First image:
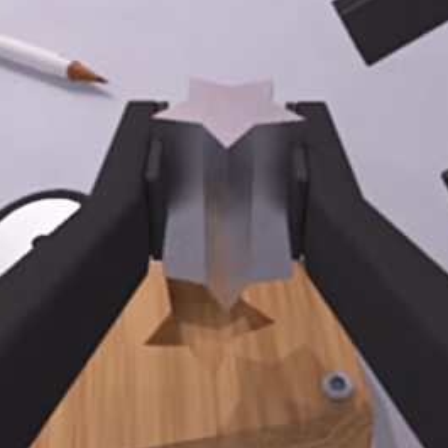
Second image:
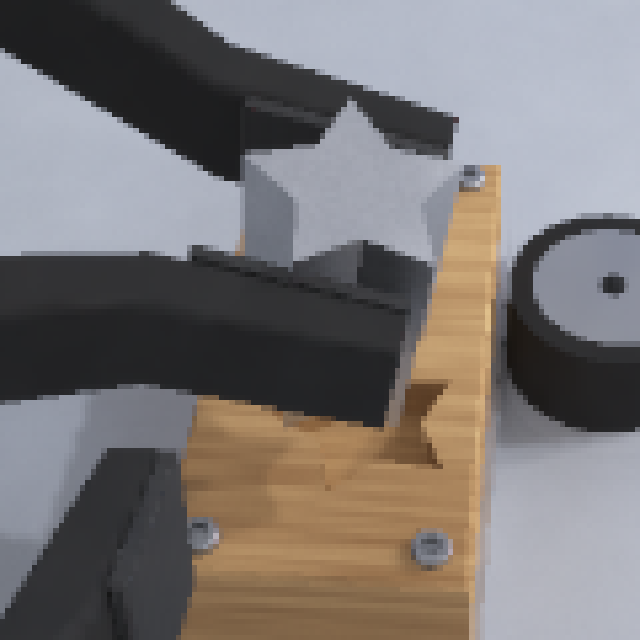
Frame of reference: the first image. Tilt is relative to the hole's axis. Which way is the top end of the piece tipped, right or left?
It's tipped right.
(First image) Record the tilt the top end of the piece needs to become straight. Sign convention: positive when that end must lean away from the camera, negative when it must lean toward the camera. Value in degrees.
-10°
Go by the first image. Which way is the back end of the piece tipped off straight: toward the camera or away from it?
The back end is tipped away from the camera.
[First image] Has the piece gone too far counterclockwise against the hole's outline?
No
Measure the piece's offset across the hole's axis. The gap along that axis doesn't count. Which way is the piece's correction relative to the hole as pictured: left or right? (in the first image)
Left
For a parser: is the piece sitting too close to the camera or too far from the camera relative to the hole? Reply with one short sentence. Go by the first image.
It is too close to the camera.
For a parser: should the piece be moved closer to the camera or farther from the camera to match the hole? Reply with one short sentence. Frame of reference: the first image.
It should be moved farther from the camera.
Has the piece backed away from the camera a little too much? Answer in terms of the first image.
No
